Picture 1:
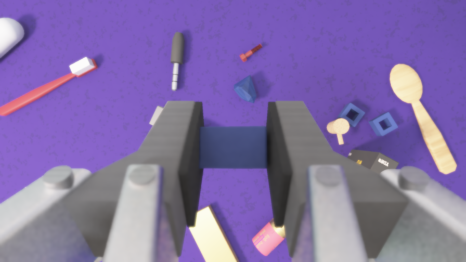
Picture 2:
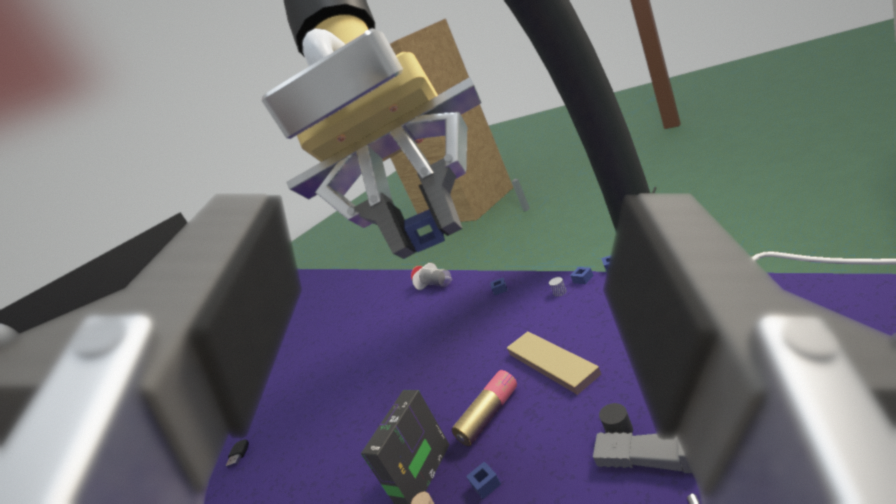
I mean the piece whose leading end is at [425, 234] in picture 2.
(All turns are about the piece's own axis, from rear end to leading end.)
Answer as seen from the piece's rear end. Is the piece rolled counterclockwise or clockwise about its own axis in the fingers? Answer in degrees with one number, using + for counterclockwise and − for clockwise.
+5
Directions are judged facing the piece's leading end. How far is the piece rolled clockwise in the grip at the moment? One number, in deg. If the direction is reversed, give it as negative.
+5
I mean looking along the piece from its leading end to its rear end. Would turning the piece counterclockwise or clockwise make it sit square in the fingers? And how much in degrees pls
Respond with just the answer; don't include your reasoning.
5 degrees counterclockwise
